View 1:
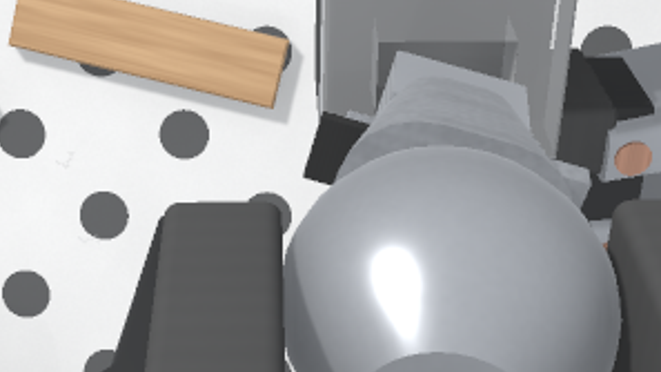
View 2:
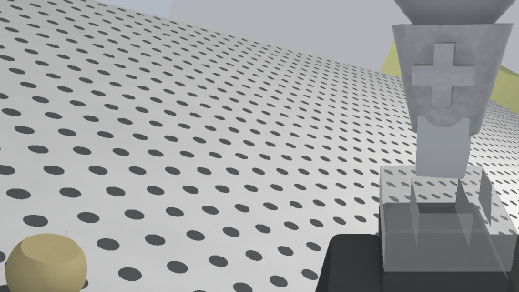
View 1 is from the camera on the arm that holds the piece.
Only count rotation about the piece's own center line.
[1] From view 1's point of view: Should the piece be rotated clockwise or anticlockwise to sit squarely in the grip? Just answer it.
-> anticlockwise
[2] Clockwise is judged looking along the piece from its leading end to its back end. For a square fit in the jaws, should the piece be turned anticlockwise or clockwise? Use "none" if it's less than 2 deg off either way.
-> clockwise
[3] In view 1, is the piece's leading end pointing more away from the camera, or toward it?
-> away
